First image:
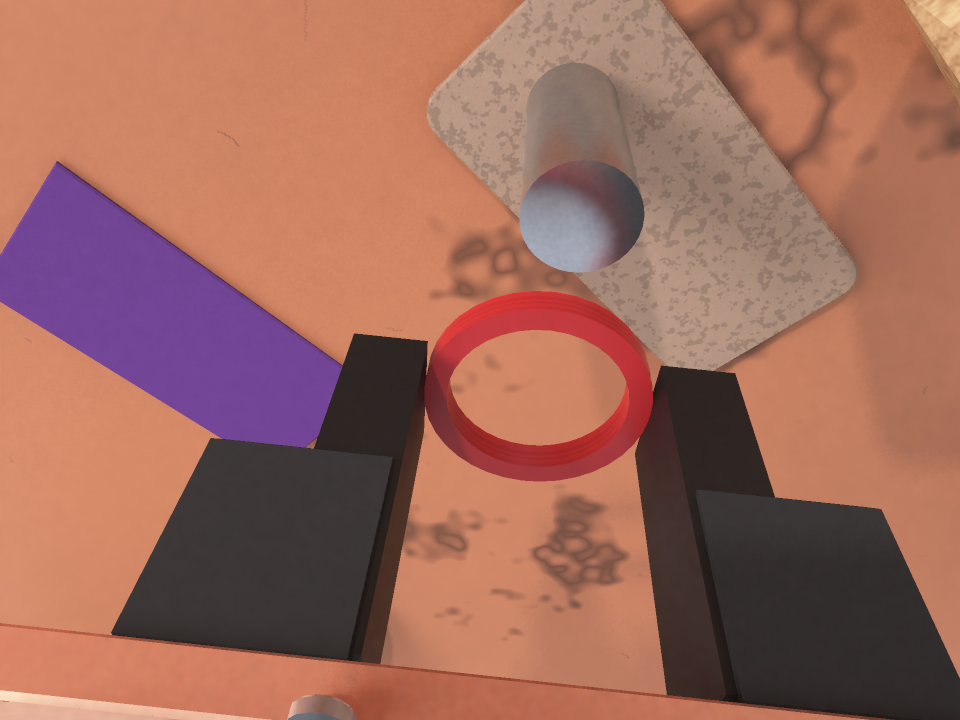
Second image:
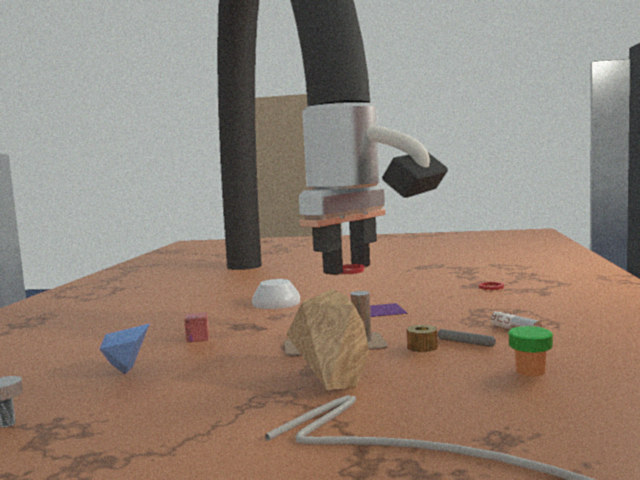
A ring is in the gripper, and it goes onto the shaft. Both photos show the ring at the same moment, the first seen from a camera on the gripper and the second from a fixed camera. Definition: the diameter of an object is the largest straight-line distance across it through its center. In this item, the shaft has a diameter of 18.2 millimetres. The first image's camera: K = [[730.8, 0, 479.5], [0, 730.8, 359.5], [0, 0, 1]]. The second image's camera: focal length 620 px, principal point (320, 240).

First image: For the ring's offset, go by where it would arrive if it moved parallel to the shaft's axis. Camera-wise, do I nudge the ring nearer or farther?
nearer
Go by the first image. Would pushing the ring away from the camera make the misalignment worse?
Yes
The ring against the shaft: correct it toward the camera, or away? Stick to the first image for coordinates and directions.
toward the camera
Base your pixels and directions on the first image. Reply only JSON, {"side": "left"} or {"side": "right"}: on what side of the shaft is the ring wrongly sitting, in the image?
{"side": "left"}
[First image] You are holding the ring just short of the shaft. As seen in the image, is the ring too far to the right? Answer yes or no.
No
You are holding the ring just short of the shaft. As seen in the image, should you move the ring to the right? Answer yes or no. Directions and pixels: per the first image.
Yes
